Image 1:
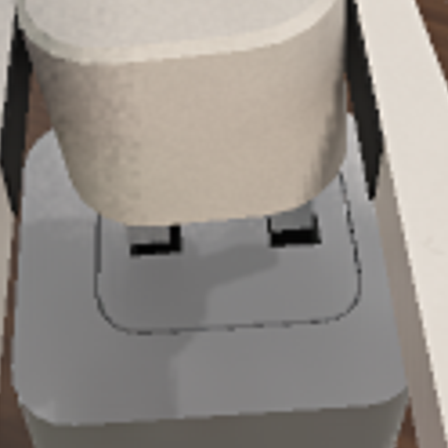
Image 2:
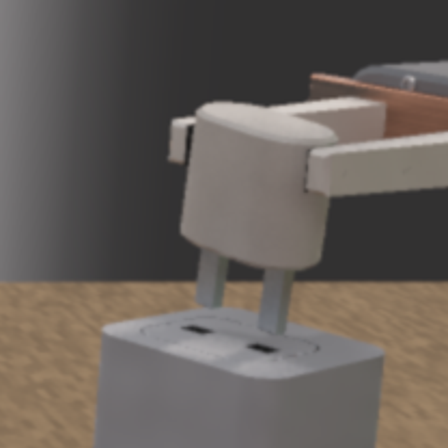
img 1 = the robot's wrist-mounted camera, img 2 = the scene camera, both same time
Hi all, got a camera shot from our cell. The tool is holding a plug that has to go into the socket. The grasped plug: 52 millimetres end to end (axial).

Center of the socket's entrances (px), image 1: [224, 234]
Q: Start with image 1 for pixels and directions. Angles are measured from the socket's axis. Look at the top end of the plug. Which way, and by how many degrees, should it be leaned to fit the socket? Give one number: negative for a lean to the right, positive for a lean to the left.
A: -5°
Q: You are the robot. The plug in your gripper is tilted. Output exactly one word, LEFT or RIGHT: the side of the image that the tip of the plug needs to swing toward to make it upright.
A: LEFT
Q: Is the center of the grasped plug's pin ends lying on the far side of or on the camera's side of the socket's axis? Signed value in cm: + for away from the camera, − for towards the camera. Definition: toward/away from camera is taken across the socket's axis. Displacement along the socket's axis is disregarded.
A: -0.2
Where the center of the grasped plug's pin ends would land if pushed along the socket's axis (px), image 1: [220, 246]
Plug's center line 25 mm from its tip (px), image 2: [252, 225]
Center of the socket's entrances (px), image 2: [229, 338]
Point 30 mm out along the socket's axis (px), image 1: [224, 114]
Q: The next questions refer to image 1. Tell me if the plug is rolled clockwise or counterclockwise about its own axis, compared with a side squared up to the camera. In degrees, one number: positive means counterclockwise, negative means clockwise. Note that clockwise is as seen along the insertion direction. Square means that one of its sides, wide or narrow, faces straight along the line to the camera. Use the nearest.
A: -5
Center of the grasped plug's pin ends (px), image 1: [220, 227]
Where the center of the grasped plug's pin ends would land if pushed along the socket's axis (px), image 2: [237, 338]
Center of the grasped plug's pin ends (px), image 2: [239, 318]
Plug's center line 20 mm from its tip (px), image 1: [206, 145]
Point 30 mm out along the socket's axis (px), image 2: [239, 224]
